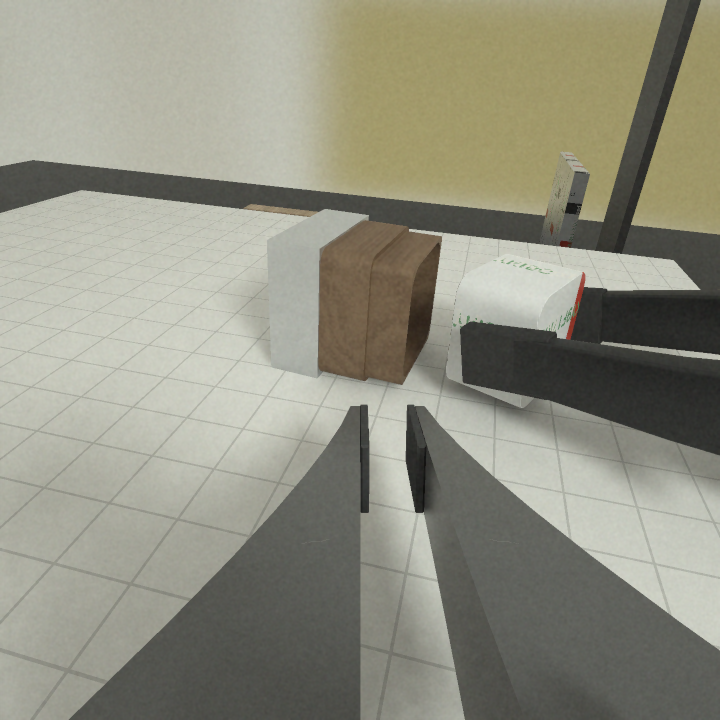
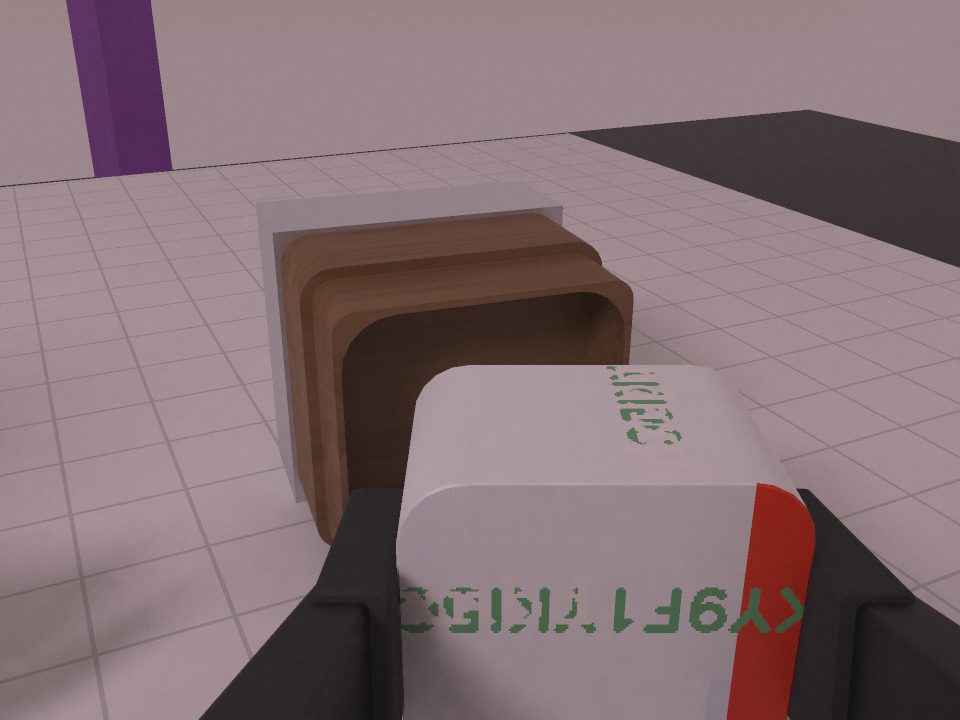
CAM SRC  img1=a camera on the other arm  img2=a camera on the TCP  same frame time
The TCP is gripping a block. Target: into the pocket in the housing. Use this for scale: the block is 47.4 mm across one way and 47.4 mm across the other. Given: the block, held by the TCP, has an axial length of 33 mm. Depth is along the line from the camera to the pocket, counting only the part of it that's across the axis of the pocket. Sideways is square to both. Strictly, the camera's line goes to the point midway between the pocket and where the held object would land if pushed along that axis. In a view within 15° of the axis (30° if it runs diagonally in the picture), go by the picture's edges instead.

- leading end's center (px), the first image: [478, 315]
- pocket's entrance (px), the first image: [422, 308]
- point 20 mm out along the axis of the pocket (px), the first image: [468, 317]
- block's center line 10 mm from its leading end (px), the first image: [500, 322]
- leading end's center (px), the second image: [574, 508]
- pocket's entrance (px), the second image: [489, 438]
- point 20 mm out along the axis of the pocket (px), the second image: [534, 498]
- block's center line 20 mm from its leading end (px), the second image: [587, 589]
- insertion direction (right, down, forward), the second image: [-0.34, -0.39, 0.86]
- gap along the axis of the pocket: 23.7 mm
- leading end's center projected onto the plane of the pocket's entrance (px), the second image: [516, 437]
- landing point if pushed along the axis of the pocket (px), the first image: [424, 305]
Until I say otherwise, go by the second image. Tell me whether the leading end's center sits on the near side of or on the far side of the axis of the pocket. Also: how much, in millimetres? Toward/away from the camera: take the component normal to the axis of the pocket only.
3.3 mm to the far side
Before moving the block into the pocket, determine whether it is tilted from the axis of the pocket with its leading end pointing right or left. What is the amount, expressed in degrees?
16° right
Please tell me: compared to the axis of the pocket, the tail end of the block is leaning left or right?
left
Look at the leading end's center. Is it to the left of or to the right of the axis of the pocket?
right
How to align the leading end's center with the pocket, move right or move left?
left
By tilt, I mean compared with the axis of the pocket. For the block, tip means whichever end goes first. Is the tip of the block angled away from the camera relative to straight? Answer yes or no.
yes
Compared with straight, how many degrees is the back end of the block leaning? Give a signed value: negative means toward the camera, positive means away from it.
-12°
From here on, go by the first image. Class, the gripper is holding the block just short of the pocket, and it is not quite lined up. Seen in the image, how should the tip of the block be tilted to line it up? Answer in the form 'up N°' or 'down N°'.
down 7°
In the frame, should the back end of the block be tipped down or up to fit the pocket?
up
